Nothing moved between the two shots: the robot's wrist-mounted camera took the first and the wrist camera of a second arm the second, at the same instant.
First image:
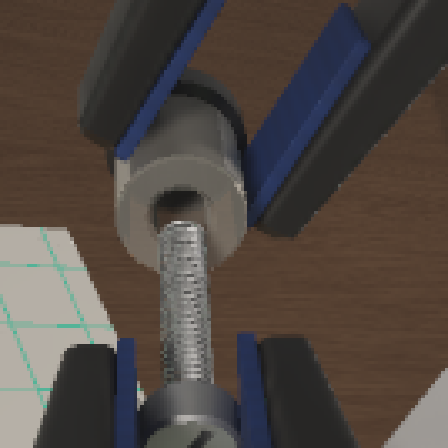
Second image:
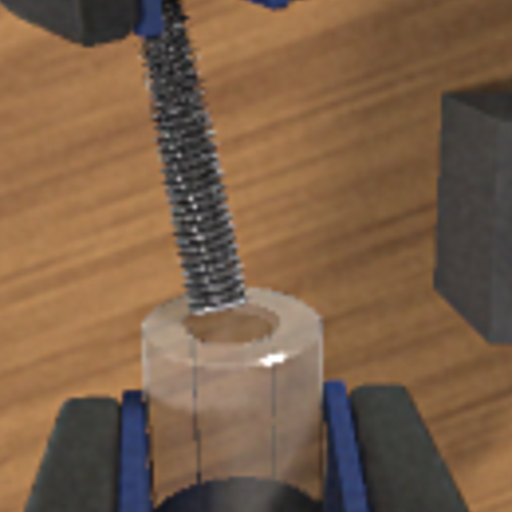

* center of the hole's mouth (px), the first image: x=181, y=218
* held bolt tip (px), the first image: x=182, y=235
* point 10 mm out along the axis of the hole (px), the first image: x=184, y=253
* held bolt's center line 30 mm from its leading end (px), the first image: x=189, y=421
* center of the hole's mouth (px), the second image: x=231, y=323
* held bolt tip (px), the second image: x=218, y=306
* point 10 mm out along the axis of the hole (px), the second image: x=227, y=222
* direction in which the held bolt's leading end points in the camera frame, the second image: [0.20, 0.97, 0.16]
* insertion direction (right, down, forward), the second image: [0.04, 0.90, 0.43]
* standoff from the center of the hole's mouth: 1.0 mm
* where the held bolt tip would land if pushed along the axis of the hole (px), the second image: x=219, y=315
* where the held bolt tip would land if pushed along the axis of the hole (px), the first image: x=182, y=232

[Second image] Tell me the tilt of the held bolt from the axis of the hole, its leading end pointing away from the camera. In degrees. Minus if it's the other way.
-16

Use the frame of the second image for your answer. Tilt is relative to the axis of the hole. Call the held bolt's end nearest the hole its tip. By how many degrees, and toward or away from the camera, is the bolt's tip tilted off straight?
16 degrees, toward the camera.

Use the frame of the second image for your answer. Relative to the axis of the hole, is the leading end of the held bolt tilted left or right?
right

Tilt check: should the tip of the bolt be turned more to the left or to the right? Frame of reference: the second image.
left
